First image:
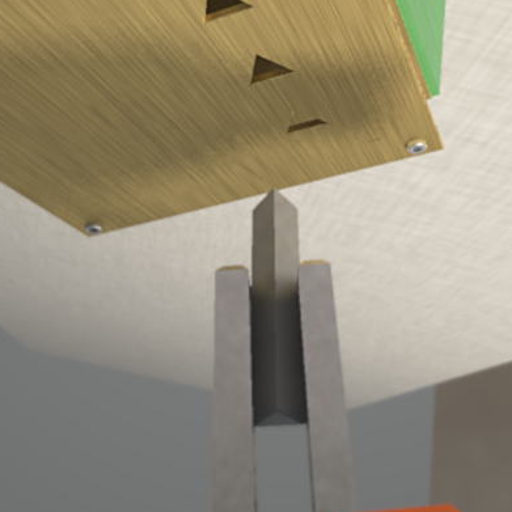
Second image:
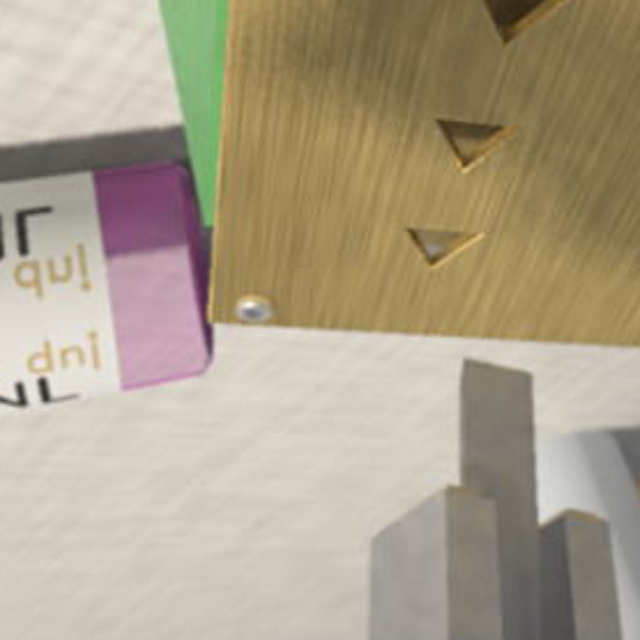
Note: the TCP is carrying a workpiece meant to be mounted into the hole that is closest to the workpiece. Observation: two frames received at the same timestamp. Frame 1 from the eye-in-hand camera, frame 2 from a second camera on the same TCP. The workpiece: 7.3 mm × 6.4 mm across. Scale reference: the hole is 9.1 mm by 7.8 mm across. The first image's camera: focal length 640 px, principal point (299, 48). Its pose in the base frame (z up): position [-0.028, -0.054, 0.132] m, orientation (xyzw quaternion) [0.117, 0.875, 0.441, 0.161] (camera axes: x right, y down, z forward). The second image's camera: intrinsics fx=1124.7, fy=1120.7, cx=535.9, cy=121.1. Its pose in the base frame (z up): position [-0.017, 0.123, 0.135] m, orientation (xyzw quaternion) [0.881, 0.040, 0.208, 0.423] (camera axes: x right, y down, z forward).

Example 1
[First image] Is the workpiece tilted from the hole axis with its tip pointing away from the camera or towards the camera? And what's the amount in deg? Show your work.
If it were straight, the workpiece would be seen about 63° from end-on
It's seen about 57° from end-on
Its tail end leans 63 - 57 = 6° towards the camera, so its tip points away from the camera
=> 6 degrees away
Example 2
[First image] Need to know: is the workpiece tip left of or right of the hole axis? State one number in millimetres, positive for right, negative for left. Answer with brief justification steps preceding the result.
Tip at (274, 200), hole at (267, 71)
Gap along the axis ≈ 26.5 mm
Pushed straight in, it lands at (267, 70)
Its miss has a component of 0.2 px right
Scale that way ≈ 5.35 px/mm
Offset = 0.2 / 5.35 = 0.0 mm
=> 0.0
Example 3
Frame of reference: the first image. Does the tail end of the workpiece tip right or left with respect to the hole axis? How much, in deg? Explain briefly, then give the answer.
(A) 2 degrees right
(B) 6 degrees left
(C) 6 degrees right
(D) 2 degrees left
Tip at (274, 200)
30 mm back along its center line: (277, 404)
If it were straight, that would be at (286, 411)
The difference has a component of 8.5 px left
At about 7.81 px/mm, that's 8.5 / 7.81 = 1.1 mm
Its tail end leans asin(1.1 / 30) = 2° that way, so its tip points right
=> D
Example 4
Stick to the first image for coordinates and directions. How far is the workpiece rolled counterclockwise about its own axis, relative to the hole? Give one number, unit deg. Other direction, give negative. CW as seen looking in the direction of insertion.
-21
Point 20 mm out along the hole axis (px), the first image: (272, 164)
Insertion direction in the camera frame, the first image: [-0.08, -0.76, 0.64]
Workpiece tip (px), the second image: (484, 371)
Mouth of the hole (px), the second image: (473, 140)
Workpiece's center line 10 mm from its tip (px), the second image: (487, 484)
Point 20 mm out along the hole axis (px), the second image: (482, 307)
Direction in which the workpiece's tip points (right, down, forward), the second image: [-0.04, -0.83, 0.56]
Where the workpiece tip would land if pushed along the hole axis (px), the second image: (473, 141)
